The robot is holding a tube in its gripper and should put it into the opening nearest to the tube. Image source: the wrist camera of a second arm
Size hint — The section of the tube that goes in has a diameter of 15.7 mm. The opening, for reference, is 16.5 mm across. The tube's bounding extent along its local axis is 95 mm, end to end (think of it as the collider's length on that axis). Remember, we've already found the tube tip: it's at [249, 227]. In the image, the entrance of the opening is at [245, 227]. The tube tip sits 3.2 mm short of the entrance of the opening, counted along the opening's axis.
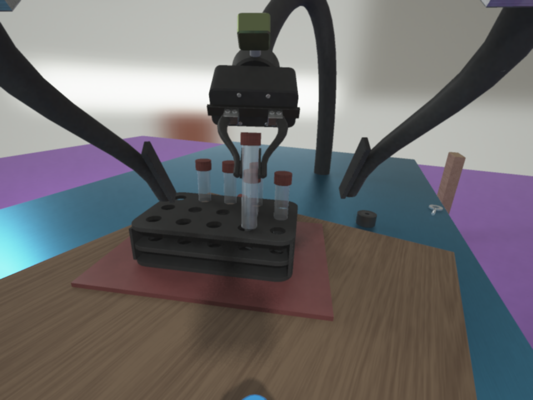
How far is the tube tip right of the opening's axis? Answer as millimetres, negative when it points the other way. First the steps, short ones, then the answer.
Lower end at [249, 227], opening at [245, 227]
Gap along the axis ≈ 3.2 mm
Pushed straight in, it lands at [249, 230]
Its miss has a component of 3.7 px right
Scale that way ≈ 0.96 px/mm
Offset = 3.7 / 0.96 = 3.9 mm
Answer: 3.9
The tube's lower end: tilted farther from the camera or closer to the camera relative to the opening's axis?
closer
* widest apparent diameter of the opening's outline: 16 px
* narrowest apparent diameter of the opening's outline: 7 px
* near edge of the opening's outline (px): [245, 231]
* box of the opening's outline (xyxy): [237, 224, 253, 231]
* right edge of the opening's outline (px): [253, 227]
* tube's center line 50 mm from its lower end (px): [250, 179]
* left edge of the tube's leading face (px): [242, 227]
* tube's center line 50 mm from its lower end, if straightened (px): [250, 180]
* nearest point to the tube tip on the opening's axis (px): [245, 224]
